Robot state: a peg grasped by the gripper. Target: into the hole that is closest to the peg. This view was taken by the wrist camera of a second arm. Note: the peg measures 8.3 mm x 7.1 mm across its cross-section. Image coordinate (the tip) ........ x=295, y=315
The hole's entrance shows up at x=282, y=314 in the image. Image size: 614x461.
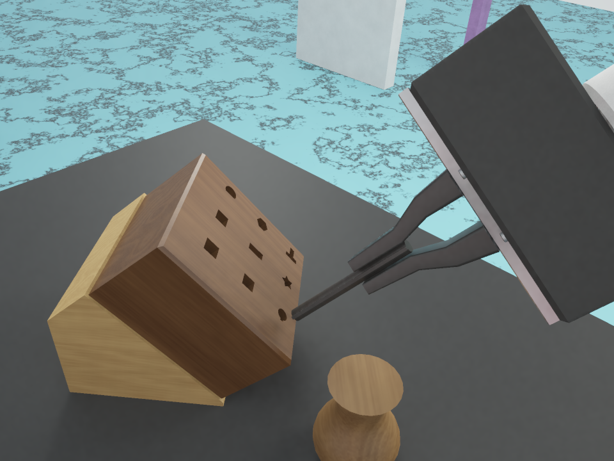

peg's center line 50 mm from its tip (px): x=365, y=272
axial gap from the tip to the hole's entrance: 10.3 mm
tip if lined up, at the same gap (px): x=296, y=307
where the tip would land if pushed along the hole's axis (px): x=281, y=322
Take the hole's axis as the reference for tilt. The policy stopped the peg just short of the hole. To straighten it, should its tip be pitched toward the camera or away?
Its tip should be pitched toward the camera.
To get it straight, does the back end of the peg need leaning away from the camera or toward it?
Away from the camera
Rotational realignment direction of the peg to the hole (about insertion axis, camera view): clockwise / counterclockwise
counterclockwise
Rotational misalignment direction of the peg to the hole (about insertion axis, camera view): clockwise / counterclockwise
clockwise
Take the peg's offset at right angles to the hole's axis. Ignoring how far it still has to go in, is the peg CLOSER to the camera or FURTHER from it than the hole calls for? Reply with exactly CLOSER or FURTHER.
CLOSER
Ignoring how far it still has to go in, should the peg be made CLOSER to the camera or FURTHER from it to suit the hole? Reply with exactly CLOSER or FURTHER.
FURTHER
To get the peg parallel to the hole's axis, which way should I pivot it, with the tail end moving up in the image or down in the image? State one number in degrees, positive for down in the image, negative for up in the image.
3
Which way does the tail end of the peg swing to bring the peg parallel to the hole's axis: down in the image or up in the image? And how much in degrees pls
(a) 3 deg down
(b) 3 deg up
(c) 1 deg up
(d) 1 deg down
a
